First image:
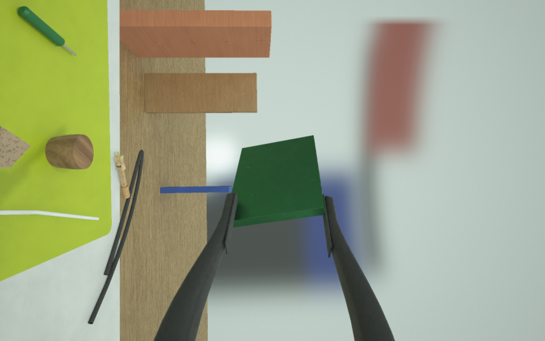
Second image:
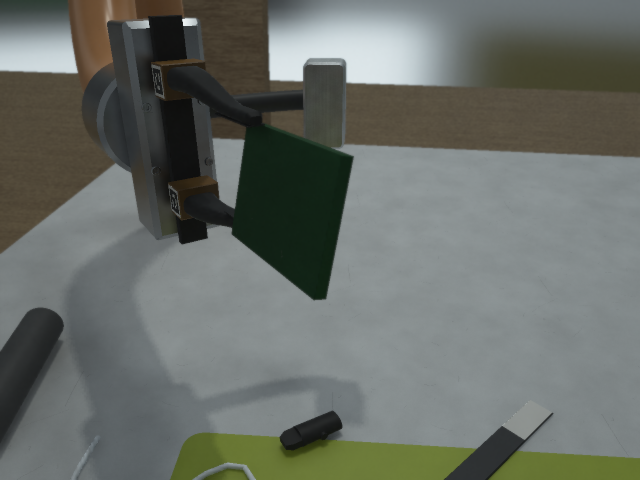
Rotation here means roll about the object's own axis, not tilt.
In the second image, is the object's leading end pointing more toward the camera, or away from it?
Toward
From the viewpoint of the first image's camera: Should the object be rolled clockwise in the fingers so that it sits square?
Yes
